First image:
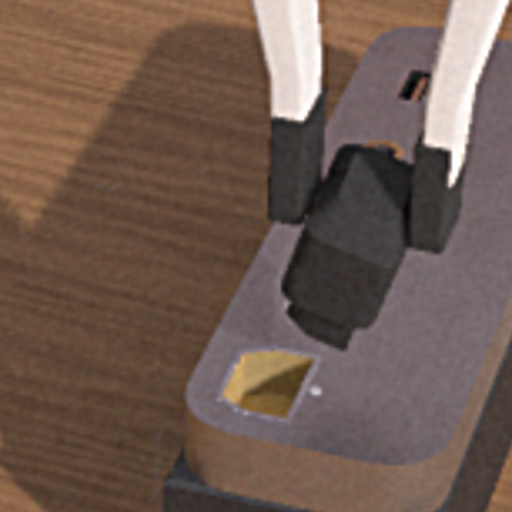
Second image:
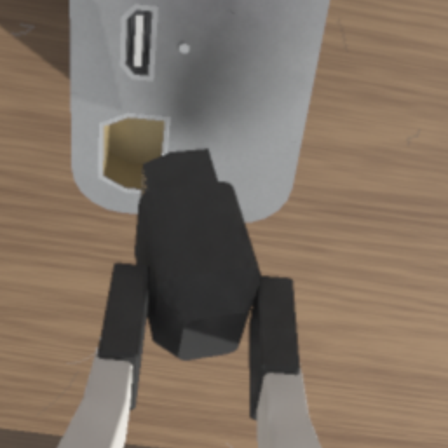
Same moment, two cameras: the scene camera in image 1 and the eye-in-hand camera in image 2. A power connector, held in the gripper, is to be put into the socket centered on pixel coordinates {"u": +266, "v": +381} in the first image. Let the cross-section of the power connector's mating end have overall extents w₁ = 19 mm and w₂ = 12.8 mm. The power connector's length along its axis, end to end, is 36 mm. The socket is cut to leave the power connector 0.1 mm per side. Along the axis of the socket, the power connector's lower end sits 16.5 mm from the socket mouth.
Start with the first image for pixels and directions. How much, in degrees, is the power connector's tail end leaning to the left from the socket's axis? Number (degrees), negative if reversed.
-11.9
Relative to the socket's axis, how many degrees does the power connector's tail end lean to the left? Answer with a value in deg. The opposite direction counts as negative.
-11.9
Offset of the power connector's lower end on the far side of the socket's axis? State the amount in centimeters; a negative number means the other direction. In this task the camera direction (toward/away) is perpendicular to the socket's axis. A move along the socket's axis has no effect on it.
0.32
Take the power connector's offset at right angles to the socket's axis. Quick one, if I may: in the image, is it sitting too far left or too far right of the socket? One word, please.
right
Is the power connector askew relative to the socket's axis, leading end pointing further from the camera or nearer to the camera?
further
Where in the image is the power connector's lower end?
[328, 301]
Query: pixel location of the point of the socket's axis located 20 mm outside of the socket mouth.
[270, 293]
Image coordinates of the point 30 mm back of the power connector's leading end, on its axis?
[369, 203]
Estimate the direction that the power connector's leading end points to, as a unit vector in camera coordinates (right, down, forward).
[-0.25, 0.64, 0.73]
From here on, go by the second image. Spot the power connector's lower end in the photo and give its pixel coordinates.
[172, 181]
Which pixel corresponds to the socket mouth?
[132, 154]
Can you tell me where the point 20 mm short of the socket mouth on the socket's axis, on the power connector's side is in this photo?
[122, 210]
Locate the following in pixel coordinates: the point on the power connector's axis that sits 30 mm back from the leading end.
[205, 309]
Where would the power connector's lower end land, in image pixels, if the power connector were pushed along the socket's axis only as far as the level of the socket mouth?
[176, 136]
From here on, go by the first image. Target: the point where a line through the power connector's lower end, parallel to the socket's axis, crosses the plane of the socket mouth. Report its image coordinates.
[324, 373]
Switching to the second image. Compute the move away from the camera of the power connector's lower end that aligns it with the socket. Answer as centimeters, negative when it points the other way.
0.64
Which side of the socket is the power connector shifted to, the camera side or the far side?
The camera side, 6.4 mm.
